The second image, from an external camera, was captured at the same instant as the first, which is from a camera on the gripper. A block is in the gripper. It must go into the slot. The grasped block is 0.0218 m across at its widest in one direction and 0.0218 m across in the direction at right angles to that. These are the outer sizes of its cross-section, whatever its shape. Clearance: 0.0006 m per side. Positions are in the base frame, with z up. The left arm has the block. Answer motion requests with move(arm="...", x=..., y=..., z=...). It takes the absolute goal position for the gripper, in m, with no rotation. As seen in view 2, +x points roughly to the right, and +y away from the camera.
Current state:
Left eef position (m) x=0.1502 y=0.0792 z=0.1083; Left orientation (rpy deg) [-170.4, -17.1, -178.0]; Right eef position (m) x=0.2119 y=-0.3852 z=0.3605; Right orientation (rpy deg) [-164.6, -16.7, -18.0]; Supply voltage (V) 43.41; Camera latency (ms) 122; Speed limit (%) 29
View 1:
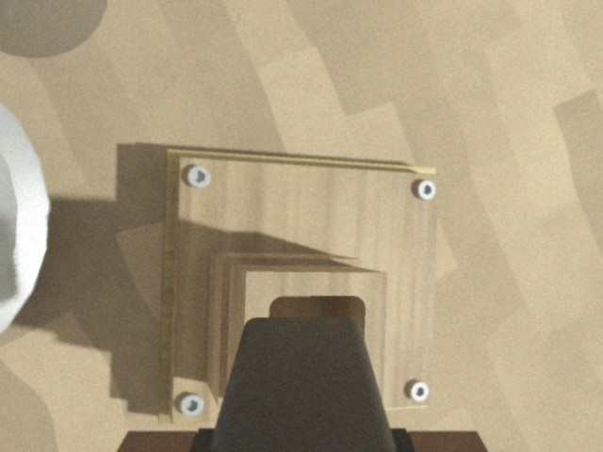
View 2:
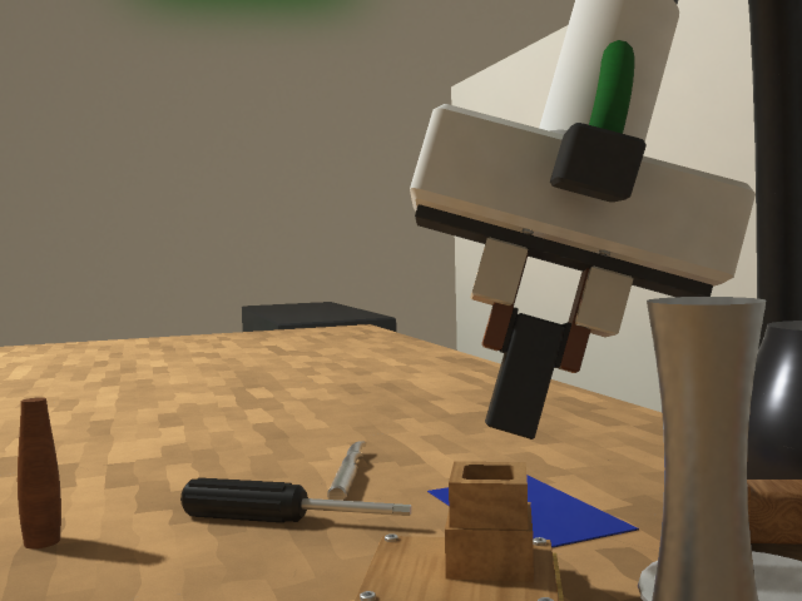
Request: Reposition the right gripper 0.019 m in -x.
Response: move(arm="right", x=0.1929, y=-0.3852, z=0.3605)
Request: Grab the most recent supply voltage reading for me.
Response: 43.41 V
